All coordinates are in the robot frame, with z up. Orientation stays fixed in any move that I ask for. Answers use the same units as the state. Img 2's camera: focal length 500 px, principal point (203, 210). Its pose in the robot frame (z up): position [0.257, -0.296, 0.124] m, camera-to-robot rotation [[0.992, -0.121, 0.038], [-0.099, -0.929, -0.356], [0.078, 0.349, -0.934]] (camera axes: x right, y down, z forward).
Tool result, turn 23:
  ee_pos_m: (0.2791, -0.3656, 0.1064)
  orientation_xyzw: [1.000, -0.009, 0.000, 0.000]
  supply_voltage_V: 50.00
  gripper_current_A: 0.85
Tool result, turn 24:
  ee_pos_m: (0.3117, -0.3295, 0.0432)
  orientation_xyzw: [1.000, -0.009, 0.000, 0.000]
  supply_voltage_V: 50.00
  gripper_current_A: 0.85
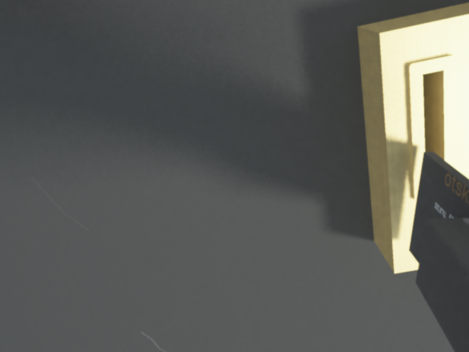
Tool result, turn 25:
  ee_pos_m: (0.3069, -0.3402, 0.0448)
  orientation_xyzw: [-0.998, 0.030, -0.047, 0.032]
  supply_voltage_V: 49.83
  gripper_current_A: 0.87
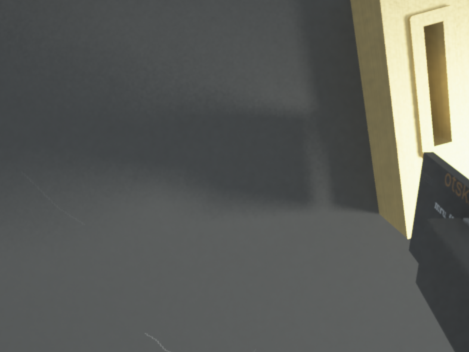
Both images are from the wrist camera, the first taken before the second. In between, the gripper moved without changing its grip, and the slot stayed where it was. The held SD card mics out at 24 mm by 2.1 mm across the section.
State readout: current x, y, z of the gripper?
(0.3069, -0.3402, 0.0448)
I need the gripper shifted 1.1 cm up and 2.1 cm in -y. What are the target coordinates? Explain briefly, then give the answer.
Now at (0.3069, -0.3402, 0.0448)
Move by (0.0000, -0.0210, 0.0110)
x: 0.3069 + 0.0000 = 0.3069
y: -0.3402 - 0.0210 = -0.3612
z: 0.0448 + 0.0110 = 0.0558
Final answer: (0.3069, -0.3612, 0.0558)
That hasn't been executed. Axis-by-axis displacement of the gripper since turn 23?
(0.0278, 0.0254, -0.0616)
